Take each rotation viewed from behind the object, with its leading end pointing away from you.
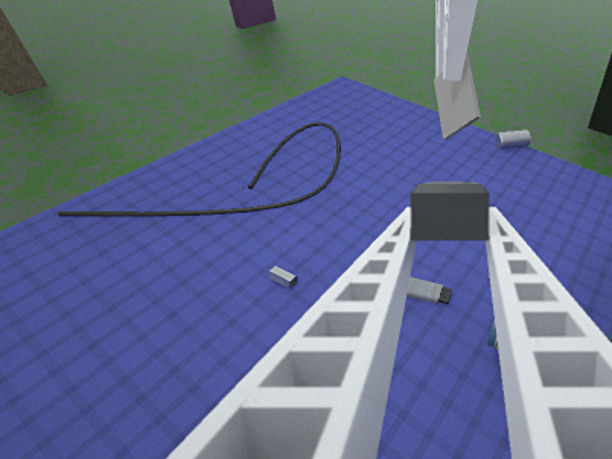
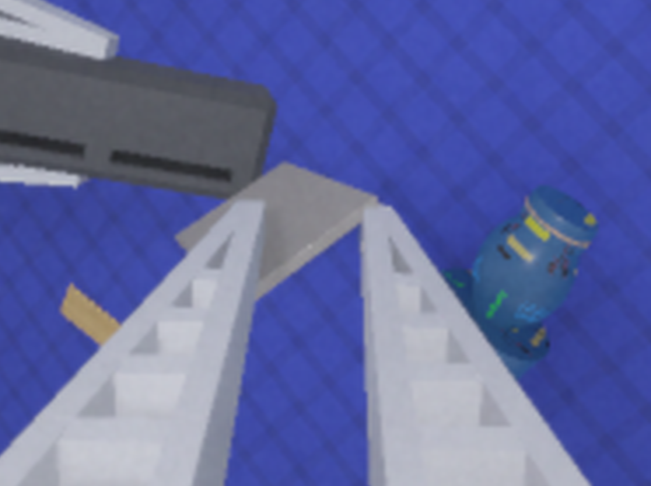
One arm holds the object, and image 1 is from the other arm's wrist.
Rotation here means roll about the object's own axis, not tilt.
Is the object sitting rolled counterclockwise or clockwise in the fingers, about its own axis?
Counterclockwise
